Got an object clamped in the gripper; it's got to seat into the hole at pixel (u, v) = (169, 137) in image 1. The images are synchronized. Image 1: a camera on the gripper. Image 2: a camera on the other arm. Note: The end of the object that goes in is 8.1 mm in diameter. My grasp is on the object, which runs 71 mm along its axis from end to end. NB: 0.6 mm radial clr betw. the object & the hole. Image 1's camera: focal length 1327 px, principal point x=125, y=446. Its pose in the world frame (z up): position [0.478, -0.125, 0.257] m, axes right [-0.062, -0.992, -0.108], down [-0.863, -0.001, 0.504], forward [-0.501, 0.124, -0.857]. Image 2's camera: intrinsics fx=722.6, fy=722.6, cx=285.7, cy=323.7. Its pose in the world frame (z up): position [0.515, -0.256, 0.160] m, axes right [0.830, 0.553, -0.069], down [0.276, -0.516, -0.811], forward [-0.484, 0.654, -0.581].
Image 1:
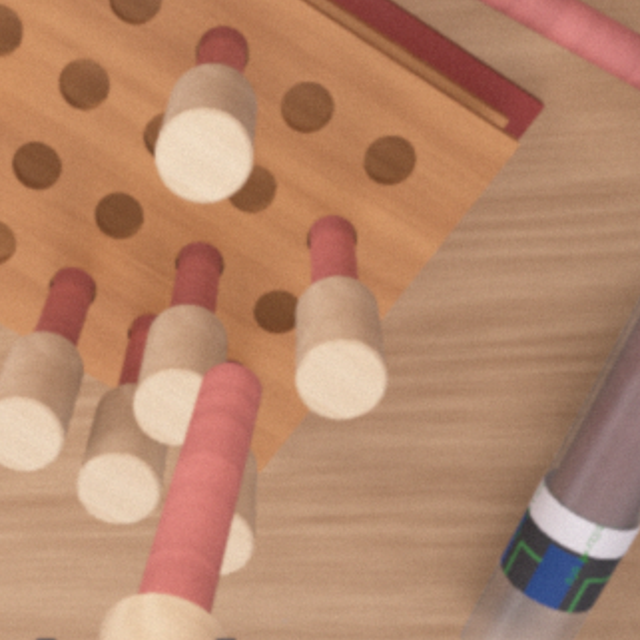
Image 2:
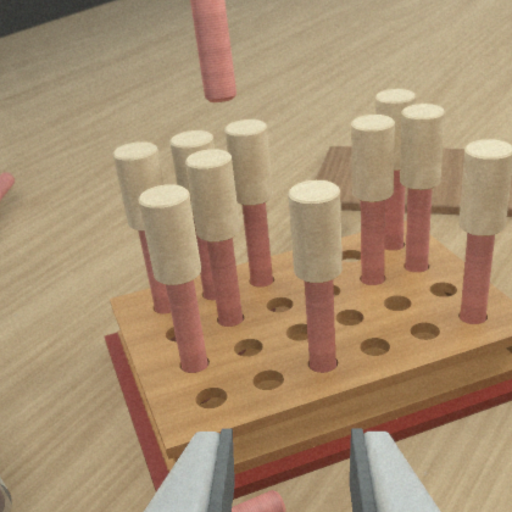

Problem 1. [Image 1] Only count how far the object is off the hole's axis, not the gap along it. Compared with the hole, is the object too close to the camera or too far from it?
Too far
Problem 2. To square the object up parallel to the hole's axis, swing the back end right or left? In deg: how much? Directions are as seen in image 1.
5° right
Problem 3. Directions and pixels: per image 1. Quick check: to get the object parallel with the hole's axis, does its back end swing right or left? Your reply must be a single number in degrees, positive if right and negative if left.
5
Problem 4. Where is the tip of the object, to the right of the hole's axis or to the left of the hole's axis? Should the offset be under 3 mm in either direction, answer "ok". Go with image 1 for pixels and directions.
right
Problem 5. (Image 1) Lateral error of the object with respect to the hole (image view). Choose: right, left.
Right
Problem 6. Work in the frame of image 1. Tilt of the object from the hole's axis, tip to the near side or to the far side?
near side
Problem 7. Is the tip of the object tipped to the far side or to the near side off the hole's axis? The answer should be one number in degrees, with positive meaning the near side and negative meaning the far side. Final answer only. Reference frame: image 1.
8
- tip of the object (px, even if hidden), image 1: x=232, y=384
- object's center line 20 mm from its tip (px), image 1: x=207, y=478
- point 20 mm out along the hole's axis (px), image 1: x=159, y=173
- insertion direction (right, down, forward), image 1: [0.11, -0.50, 0.86]
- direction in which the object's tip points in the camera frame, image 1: [0.21, -0.60, 0.77]
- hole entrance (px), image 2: x=300, y=332
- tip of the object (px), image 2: x=221, y=100
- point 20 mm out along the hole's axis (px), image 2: x=296, y=279
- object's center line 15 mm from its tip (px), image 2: x=212, y=36
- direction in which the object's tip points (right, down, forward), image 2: [0.10, 0.89, 0.44]
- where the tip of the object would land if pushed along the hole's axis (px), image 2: x=251, y=347
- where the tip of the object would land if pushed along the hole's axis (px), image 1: x=249, y=183
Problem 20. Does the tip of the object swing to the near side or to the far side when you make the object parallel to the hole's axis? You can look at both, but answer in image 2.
far side
